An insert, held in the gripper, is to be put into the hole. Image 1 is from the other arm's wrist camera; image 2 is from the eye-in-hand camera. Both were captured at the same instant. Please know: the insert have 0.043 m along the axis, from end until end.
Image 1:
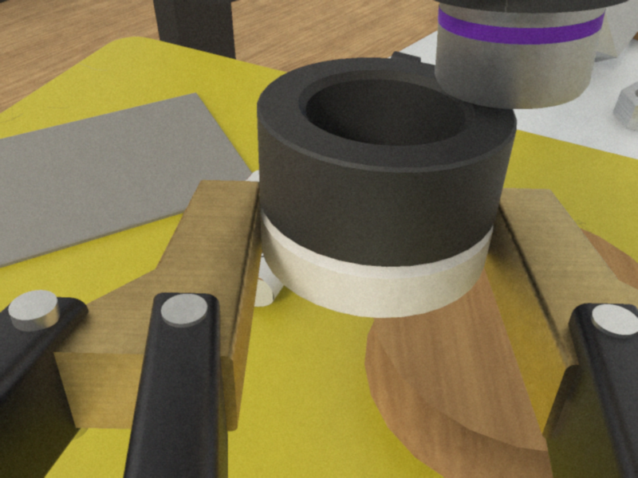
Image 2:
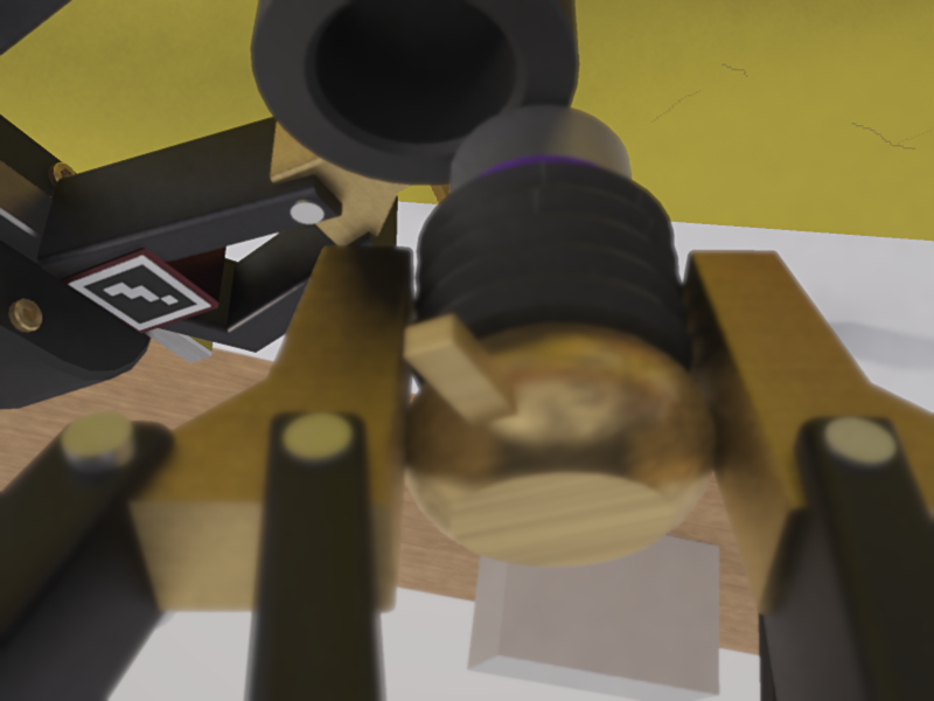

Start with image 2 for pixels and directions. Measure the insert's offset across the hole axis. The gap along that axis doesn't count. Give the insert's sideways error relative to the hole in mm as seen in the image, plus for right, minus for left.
+13 mm
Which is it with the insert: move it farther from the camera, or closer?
Move it closer to the camera, 13 mm.
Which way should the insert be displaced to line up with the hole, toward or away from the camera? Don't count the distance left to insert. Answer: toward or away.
toward
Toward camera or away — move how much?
13 mm toward the camera.
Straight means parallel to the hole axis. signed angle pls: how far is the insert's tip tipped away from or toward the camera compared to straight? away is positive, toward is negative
+5°
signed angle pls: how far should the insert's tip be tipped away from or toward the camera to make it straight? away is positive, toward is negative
-5°
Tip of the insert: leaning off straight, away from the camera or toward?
Away
